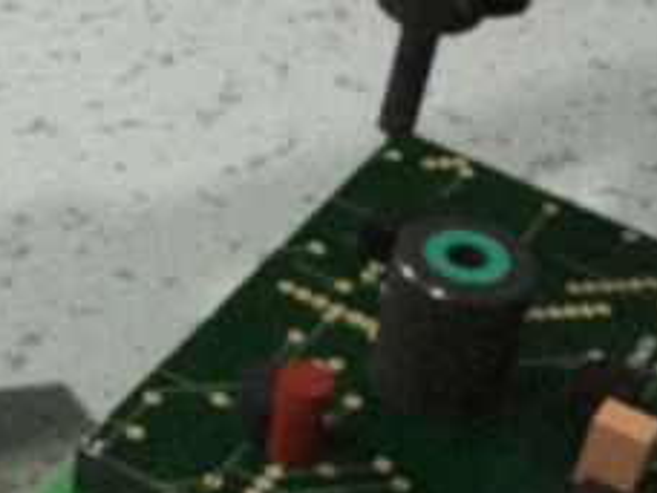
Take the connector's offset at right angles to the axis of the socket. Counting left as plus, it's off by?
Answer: 9 mm
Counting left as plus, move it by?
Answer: -9 mm
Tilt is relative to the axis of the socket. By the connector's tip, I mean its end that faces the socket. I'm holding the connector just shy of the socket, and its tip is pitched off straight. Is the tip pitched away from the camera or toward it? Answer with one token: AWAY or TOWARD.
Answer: AWAY
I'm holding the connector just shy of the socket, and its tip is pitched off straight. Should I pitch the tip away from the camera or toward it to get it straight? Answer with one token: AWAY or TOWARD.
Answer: TOWARD
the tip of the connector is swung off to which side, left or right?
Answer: left
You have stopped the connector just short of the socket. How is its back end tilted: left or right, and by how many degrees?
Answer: Right, 2°
